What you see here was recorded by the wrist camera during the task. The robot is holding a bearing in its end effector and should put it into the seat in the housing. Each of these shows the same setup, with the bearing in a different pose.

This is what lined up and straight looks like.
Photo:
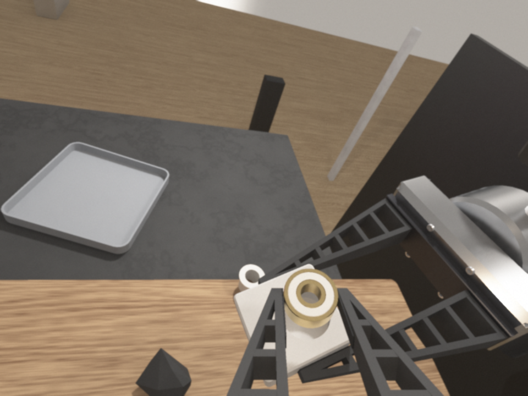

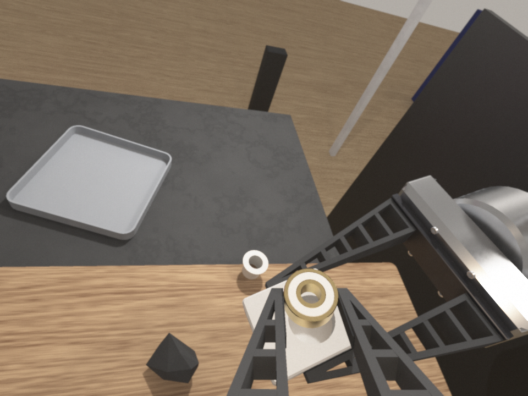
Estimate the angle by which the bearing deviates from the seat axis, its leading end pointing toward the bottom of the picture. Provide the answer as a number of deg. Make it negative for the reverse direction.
5

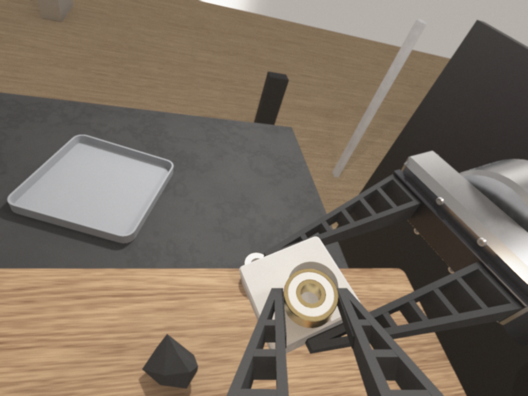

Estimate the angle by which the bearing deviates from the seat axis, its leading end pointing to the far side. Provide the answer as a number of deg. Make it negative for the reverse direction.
0
